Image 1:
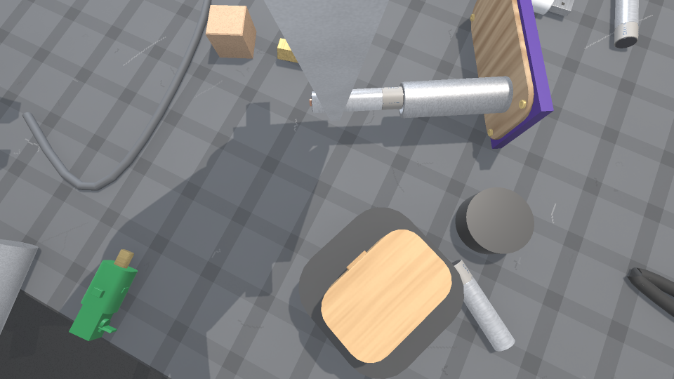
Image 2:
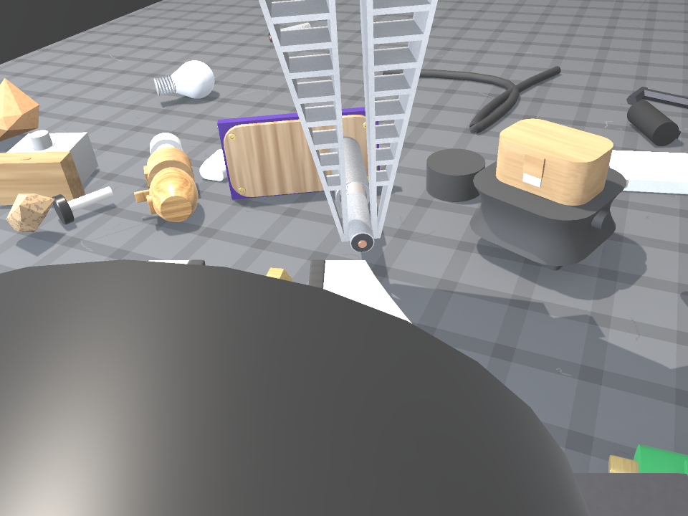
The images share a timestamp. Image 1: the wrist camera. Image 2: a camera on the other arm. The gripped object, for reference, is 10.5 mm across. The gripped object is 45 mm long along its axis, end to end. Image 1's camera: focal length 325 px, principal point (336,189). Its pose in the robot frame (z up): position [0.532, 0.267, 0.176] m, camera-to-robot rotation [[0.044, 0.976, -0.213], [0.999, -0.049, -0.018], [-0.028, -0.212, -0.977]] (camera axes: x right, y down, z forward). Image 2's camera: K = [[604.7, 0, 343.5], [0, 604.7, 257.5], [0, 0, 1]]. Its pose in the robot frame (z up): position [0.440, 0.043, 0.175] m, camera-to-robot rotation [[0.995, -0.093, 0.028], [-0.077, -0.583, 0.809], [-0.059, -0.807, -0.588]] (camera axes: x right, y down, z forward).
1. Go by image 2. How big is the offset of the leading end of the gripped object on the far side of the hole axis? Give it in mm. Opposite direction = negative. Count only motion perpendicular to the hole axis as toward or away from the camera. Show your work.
Image 2: tip at (354,190), hole at (353,197)
Image 1: tip at (401,97), hole at (401,100)
Let g be the gap along the axis, d the offset away from image 2's camera, and s the offset to the right in image 2
s ≈ 0.9 mm
In image 2 it looks -2.9 mm out along the axis: 0.51 g + 0.86 d = -2.9
In image 1 it looks -0.4 mm out along the axis: 0.98 g + 0.15 d - 0.1 s = -0.4
Solving: g = 0.2 mm, d = -3.5 mm
Final answer: -3.5
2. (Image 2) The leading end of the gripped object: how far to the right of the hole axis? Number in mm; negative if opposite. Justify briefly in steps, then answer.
Tip at (354,190), hole at (353,197)
Gap along the axis ≈ 0.2 mm
Pushed straight in, it lands at (353,190)
Its miss has a component of 1.8 px right
Scale that way ≈ 2.06 px/mm
Offset = 1.8 / 2.06 = 0.9 mm
Final answer: 0.9
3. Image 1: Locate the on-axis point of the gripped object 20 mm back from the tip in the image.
(361,99)
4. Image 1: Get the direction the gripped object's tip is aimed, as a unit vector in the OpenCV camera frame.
[1.00, -0.04, -0.03]
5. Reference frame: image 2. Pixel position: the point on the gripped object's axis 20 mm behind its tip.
(357,213)
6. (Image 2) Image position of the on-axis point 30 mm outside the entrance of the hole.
(359,230)
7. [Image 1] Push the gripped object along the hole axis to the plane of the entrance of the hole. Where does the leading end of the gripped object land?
(402,97)
